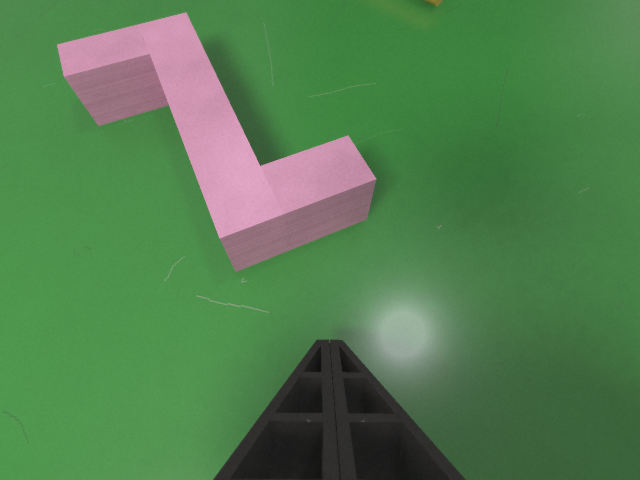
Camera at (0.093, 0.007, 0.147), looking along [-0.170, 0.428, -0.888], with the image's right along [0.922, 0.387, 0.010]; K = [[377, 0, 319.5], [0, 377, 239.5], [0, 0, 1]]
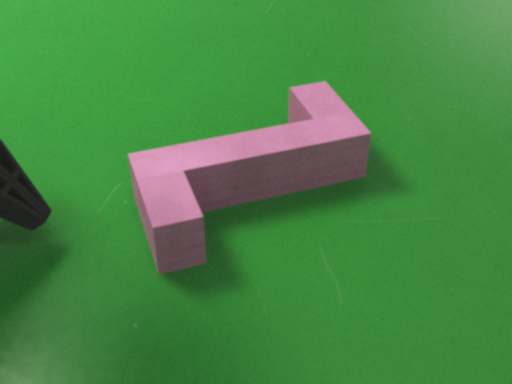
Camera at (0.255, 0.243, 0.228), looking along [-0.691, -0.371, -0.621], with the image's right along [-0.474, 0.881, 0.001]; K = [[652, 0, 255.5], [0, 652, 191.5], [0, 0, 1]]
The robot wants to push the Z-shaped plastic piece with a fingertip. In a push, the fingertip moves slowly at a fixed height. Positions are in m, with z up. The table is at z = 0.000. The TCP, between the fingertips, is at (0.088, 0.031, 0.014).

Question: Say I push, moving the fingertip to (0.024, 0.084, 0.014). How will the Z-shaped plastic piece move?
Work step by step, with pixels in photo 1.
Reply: The push goes from (329, 354) to (239, 180).
In photo 1, it goes mostly up.
The center of mass is at (208, 130).
The push's line passes through the center of mass.
Pushing up, through the center of mass, slides it with almost no turn.
Answer: It slides along with almost no turn.

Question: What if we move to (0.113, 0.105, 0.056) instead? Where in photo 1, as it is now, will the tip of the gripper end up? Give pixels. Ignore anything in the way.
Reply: (494, 141)
